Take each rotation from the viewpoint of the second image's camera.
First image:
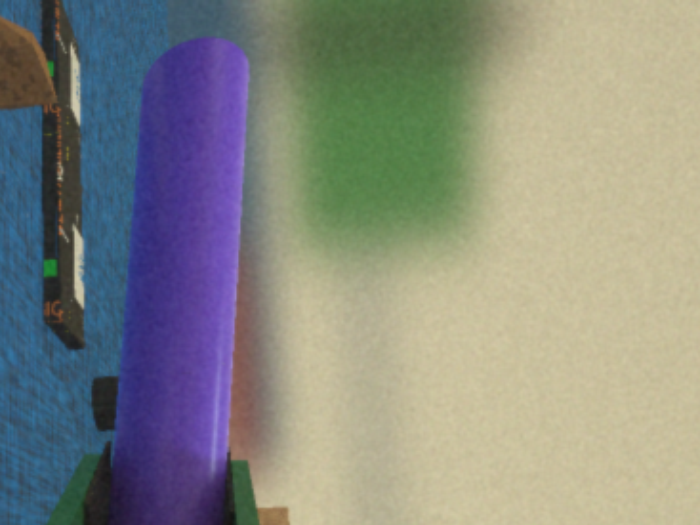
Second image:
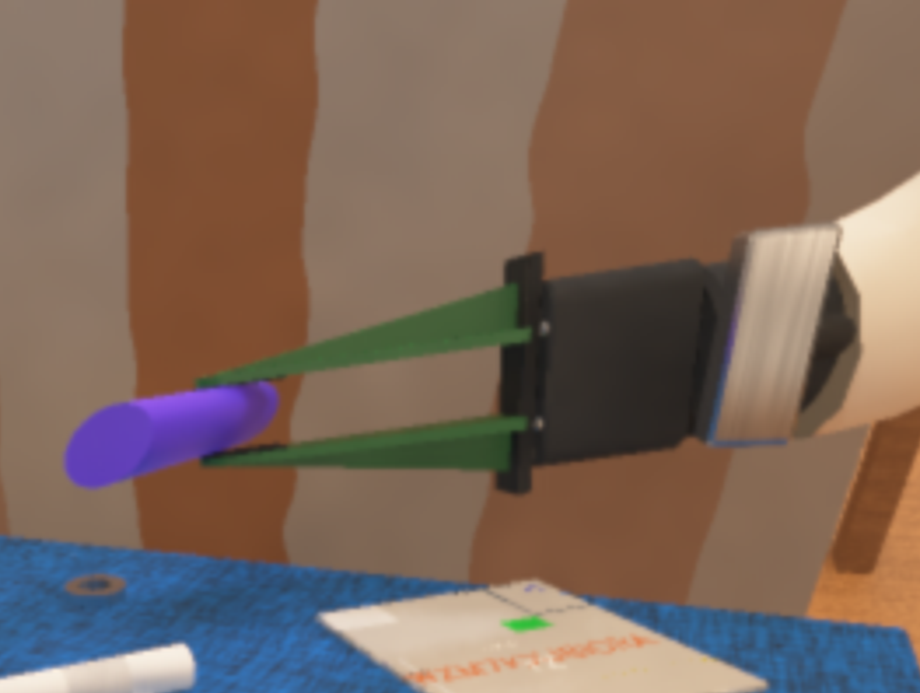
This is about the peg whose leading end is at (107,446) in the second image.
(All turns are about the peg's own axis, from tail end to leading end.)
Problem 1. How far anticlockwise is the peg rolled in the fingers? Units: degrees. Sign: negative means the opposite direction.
26
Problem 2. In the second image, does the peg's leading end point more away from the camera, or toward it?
Toward
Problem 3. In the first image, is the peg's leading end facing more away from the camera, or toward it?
Away
